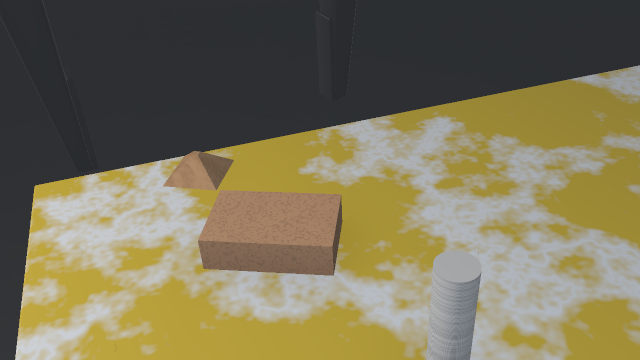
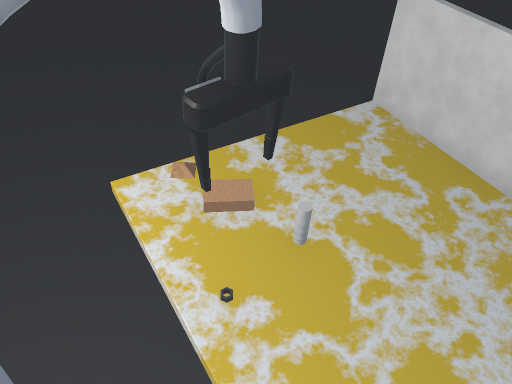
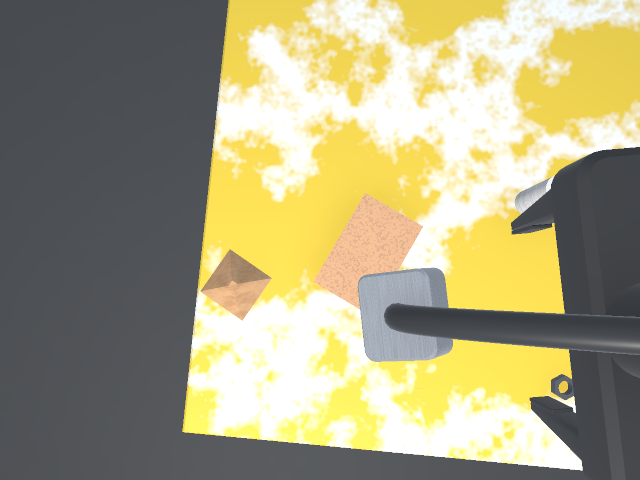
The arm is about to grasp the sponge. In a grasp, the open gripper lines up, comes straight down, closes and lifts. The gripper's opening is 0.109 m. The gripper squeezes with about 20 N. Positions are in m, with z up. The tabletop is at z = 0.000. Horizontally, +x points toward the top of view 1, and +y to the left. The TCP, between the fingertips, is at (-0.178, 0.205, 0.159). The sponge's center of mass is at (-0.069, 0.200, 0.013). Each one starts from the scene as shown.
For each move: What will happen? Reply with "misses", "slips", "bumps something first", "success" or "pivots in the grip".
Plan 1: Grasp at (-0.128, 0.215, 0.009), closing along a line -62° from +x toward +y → bumps something first
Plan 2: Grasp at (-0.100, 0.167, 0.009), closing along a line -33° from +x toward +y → slips
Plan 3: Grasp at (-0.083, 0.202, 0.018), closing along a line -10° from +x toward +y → success
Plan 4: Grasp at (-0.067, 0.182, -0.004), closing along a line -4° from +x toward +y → bumps something first
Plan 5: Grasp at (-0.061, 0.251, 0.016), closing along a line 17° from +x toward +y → slips
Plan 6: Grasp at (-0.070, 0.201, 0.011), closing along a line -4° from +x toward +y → success
